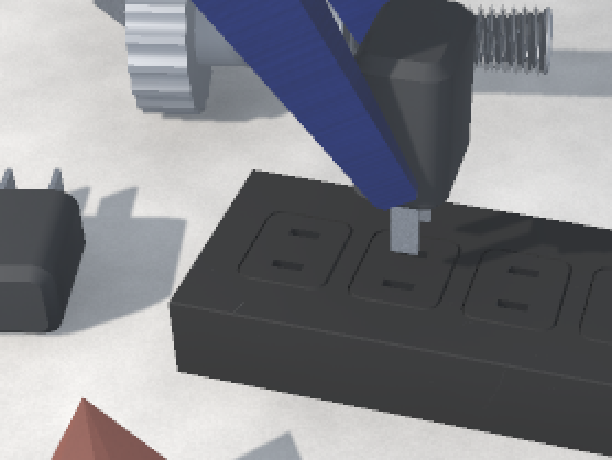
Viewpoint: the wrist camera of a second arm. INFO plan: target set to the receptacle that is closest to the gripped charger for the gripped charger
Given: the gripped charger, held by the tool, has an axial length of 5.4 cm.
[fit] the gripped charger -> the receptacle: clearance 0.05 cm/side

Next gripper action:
Shift the gripped charger 1.3 mm left and 1.9 mm toward the camera. Then slide it straight in.

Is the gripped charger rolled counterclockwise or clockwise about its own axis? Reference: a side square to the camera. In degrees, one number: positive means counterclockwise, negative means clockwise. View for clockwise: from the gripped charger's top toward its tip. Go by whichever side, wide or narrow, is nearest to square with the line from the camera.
-13

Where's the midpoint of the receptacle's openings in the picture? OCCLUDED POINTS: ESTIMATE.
[405, 268]

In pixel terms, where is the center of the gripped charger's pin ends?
[411, 235]

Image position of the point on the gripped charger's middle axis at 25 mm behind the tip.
[413, 144]

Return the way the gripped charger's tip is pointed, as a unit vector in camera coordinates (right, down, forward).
[-0.03, 0.75, 0.66]

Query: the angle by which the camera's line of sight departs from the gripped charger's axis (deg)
53°

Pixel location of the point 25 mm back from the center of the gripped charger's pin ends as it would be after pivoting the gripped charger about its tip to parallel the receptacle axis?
[412, 144]

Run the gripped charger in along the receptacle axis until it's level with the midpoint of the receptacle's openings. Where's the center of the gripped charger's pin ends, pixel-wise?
[410, 263]

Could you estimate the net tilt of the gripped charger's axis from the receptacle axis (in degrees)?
0°
